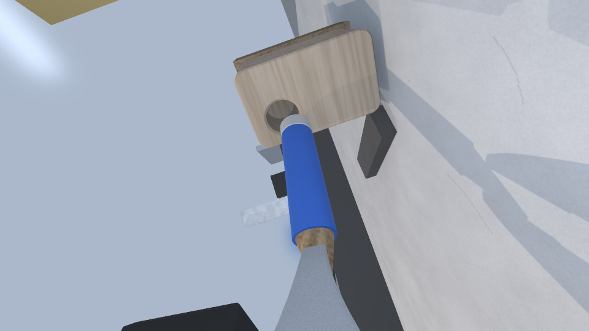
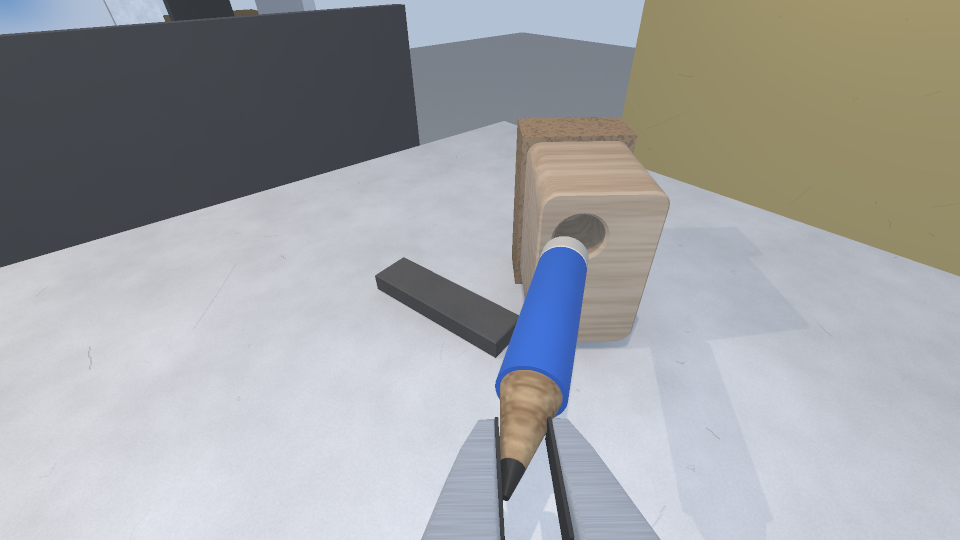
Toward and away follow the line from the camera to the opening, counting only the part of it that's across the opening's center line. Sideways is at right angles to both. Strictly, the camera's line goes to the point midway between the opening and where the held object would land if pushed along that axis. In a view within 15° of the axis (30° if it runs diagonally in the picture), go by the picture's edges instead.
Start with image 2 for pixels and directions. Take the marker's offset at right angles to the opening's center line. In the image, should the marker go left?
No

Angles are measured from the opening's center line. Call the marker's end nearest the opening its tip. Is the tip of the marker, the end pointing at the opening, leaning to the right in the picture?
Yes

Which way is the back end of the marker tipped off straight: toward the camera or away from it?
The back end is tipped toward the camera.

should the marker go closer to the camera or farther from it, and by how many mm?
closer to the camera, 2 mm

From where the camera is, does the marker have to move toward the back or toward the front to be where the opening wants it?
front

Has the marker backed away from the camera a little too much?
Yes
